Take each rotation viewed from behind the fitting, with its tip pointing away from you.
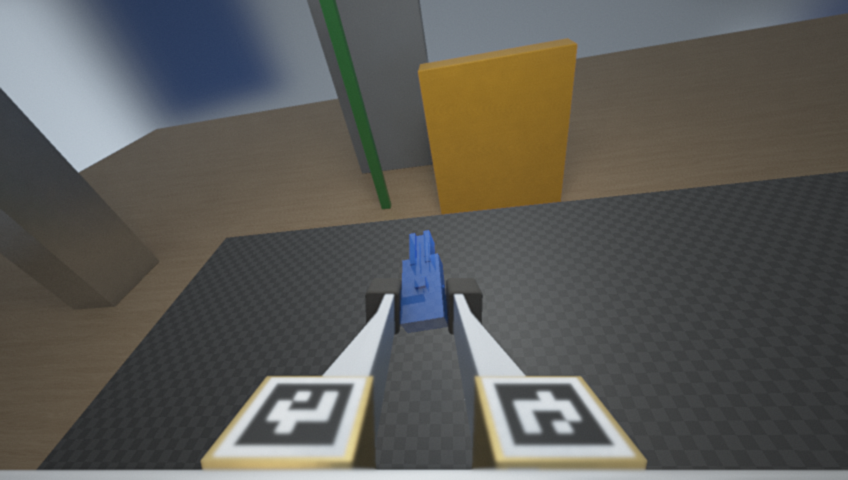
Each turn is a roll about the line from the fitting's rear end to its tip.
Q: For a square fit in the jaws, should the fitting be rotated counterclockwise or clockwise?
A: Clockwise
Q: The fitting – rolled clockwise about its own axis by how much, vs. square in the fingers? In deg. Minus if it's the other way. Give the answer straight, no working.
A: -16.4
